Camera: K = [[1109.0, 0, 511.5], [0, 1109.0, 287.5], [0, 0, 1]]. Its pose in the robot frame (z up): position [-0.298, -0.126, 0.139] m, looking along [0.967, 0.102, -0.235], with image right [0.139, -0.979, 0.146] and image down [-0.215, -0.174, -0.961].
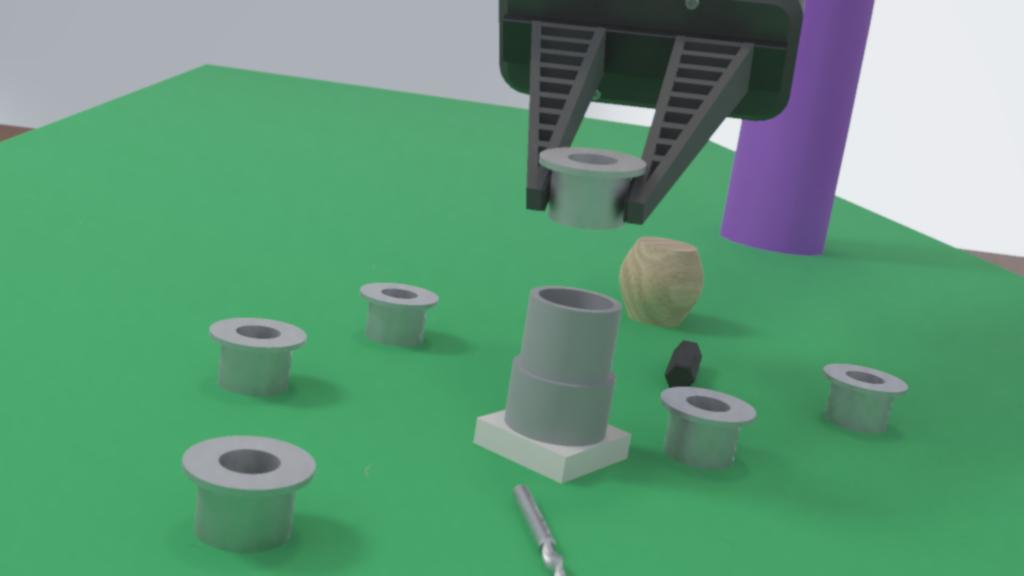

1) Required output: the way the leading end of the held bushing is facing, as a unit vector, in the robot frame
[0.10, -0.05, -0.99]

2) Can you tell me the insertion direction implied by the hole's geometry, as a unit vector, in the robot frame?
[0.00, 0.00, -1.00]

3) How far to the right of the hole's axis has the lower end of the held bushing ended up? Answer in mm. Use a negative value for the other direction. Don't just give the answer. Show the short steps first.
Leading end at [586, 219], hole at [576, 298]
Gap along the axis ≈ 26.5 mm
Pushed straight in, it lands at [572, 301]
Its miss has a component of 2.8 px to the left
Scale that way ≈ 3.19 px/mm
Offset = 2.8 / 3.19 = 0.9 mm
Answer: -0.9

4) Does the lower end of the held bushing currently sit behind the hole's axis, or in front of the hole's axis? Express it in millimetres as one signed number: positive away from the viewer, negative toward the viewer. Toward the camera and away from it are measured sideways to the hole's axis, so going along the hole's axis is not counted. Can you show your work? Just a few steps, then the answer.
Leading end at [586, 219], hole at [576, 298]
Gap along the axis ≈ 26.5 mm
Pushed straight in, it lands at [572, 301]
Its miss has a component of 3.4 px toward the viewer
Scale that way ≈ 0.75 px/mm
Offset = 3.4 / 0.75 = 4.5 mm
Answer: -4.5

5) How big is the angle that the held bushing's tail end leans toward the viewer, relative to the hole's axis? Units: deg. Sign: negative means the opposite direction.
5

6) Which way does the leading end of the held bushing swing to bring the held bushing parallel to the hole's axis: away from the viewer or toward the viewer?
toward

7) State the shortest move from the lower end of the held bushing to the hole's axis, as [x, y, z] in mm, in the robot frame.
[4.5, -0.7, 0.0]

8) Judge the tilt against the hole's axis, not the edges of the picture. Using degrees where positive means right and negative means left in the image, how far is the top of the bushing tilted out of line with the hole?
-3°

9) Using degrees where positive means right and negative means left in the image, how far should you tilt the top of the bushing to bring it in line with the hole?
3°

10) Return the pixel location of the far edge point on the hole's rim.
[577, 290]

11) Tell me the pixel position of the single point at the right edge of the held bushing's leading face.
[625, 223]

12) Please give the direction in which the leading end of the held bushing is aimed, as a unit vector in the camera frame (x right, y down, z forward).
[-0.08, 0.94, 0.32]
